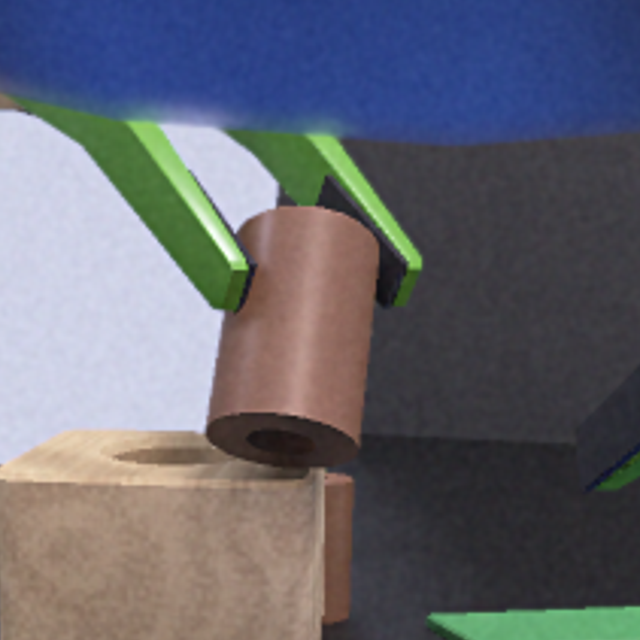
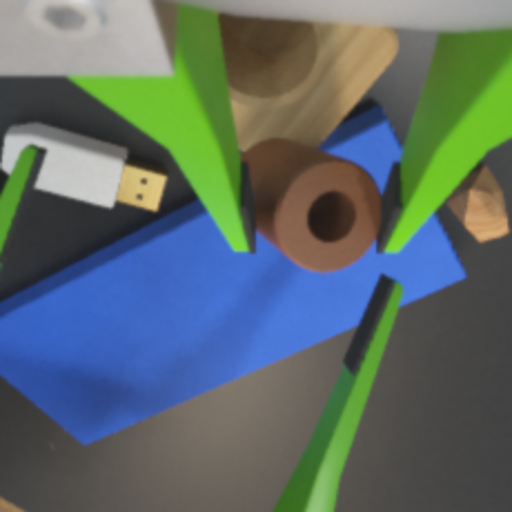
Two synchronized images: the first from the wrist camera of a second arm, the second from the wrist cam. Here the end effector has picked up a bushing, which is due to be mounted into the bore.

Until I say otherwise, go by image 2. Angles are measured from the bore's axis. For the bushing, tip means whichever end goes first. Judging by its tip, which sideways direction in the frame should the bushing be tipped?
Right

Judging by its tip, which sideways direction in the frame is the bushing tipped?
Left

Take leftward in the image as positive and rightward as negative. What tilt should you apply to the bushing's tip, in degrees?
-18°

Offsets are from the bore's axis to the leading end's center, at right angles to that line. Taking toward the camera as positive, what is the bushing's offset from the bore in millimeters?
-28.1 mm

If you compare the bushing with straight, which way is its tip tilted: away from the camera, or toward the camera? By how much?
Away from the camera, 26 degrees

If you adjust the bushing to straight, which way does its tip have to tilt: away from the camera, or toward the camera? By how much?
Toward the camera, 26 degrees

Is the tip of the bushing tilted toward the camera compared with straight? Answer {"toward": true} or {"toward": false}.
{"toward": false}

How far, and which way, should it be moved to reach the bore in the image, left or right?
4.6 mm left

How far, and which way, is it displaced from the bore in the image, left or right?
4.6 mm right
